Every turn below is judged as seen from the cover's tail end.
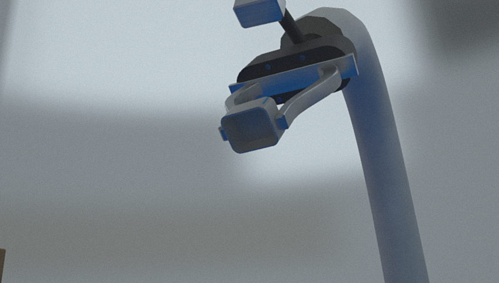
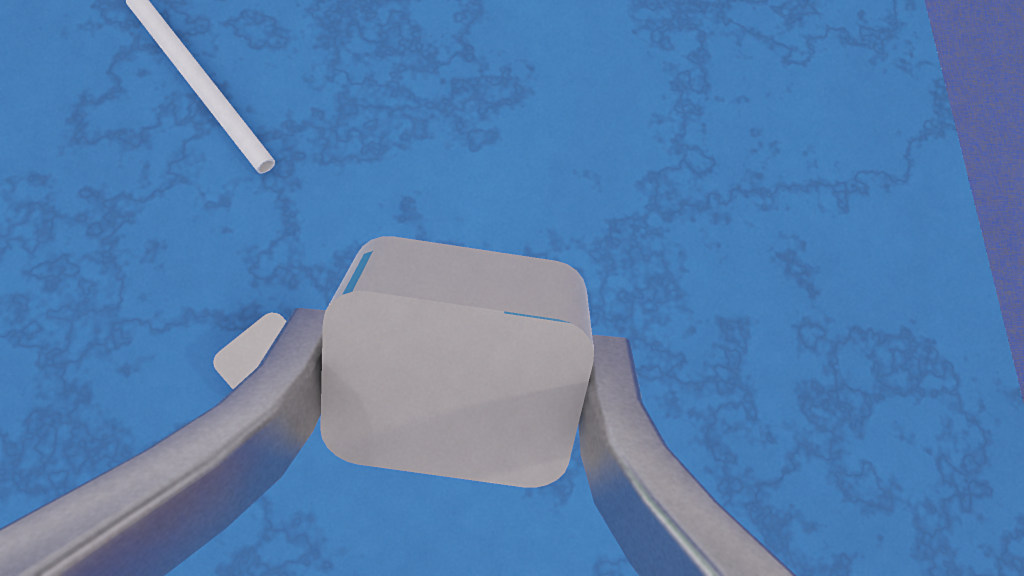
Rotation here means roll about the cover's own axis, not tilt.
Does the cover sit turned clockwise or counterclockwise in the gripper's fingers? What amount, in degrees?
4 degrees clockwise
